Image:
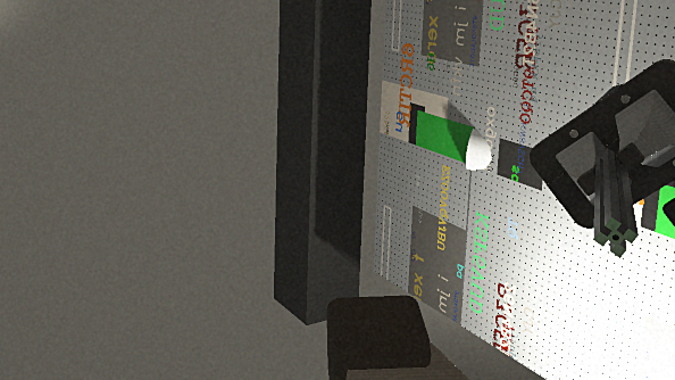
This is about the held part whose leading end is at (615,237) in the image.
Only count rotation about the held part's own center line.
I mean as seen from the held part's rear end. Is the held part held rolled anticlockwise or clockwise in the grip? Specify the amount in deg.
19° clockwise
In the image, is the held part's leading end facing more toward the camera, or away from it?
toward
